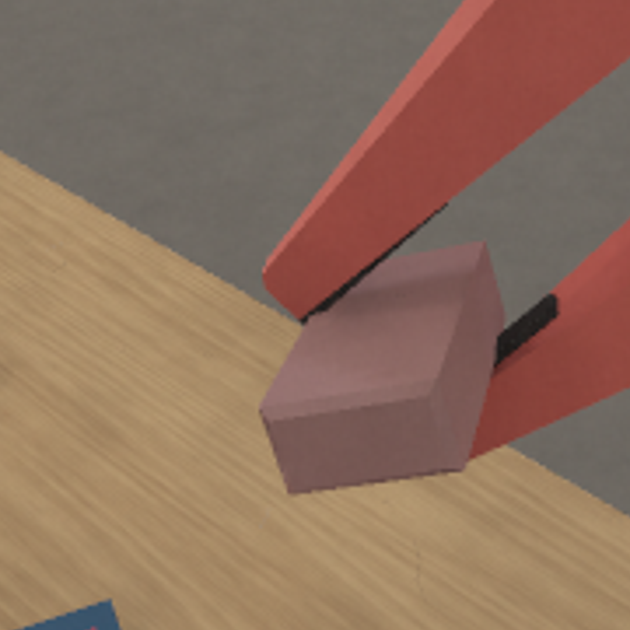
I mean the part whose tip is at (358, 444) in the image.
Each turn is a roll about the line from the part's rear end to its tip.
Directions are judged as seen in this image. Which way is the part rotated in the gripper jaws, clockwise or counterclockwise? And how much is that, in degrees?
Clockwise, 28.0 deg
